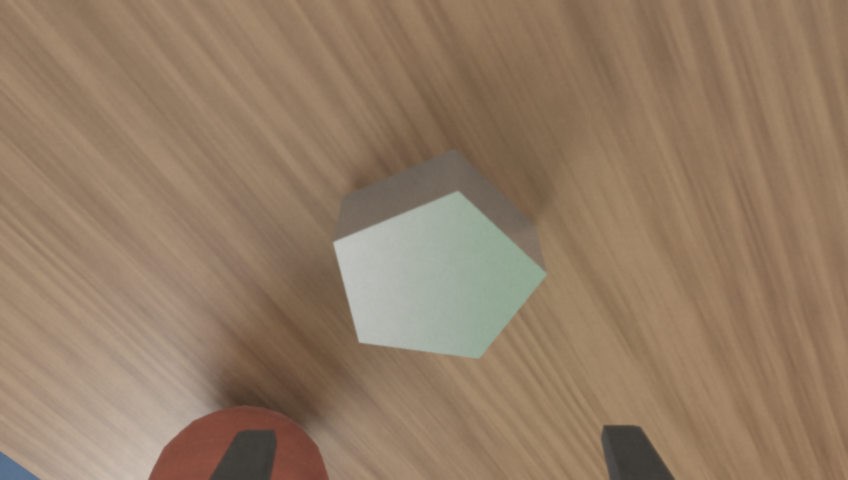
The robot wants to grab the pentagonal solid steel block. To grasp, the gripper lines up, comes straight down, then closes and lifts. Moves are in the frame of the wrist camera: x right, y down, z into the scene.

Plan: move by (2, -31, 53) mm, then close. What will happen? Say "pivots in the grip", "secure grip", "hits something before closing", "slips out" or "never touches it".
secure grip

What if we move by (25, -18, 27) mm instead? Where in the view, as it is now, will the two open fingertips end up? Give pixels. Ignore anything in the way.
(419, 316) and (684, 312)
